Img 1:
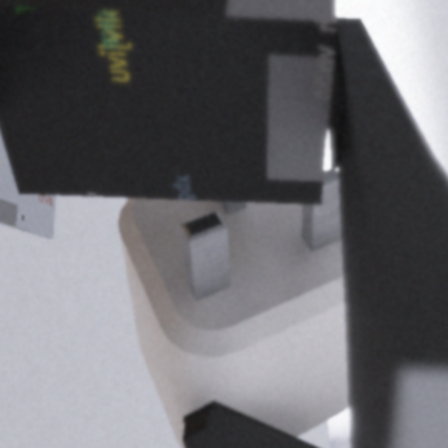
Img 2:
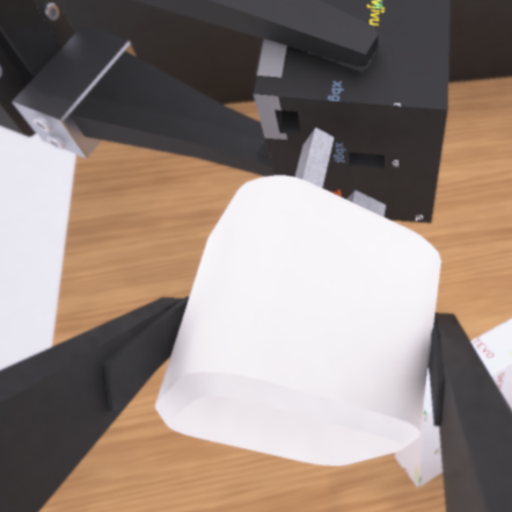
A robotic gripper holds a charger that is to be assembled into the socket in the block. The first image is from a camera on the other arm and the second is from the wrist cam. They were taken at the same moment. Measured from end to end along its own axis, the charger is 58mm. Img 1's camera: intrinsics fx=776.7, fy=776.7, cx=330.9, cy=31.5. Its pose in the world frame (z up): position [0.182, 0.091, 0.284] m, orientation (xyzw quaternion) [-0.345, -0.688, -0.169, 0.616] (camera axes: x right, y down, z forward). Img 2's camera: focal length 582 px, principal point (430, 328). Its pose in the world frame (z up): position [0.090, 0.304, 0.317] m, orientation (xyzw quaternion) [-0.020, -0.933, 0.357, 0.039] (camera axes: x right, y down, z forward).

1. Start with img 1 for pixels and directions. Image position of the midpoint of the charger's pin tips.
(242, 163)
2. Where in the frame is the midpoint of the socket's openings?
(207, 123)
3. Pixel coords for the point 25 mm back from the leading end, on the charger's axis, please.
(246, 258)
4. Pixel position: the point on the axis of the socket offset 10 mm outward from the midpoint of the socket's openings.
(209, 164)
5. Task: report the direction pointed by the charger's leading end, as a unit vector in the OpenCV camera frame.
[0.04, -0.83, -0.56]
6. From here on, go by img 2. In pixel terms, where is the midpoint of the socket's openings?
(334, 158)
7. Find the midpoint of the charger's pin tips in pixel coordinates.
(337, 186)
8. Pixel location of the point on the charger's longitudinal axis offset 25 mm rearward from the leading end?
(316, 282)
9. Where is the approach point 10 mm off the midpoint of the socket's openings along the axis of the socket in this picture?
(330, 192)
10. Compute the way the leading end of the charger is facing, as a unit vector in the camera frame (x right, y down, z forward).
[0.11, -0.90, 0.42]
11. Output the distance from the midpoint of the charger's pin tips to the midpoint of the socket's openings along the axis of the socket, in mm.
12.0 mm
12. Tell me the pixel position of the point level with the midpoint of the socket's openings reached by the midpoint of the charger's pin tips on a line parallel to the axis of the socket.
(342, 143)
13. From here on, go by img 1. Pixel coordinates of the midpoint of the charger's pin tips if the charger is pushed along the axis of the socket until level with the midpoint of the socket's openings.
(241, 115)
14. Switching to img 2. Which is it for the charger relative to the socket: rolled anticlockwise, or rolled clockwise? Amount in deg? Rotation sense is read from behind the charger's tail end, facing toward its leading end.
Clockwise, 29°
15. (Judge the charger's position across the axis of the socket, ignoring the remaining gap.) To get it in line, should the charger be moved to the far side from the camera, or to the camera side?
To the far side from the camera, 5.6 mm.
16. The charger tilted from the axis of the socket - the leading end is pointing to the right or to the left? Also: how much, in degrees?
Right, 5°
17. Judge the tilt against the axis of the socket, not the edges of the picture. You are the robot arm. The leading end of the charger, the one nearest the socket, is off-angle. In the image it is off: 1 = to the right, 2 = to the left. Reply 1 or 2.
1
